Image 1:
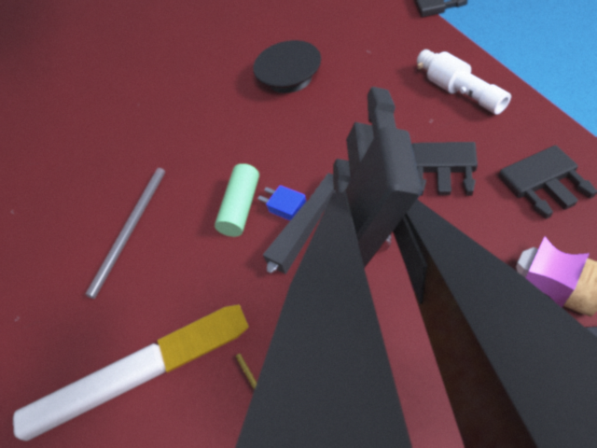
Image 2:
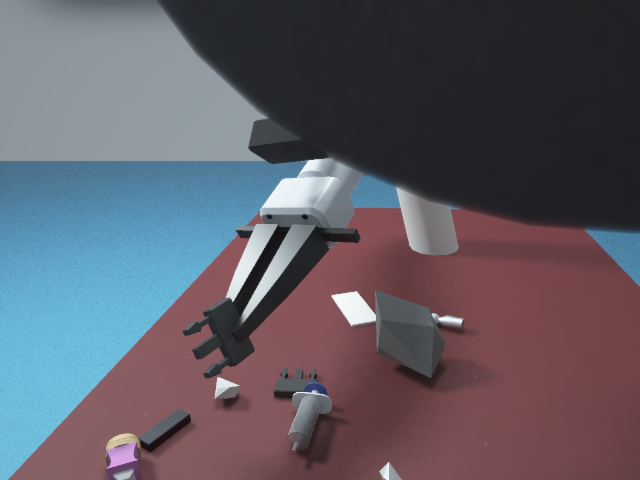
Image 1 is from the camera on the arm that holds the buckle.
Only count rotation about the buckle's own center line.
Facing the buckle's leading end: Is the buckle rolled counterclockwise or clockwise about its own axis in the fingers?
counterclockwise
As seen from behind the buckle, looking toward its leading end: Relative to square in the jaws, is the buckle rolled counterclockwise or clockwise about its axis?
clockwise
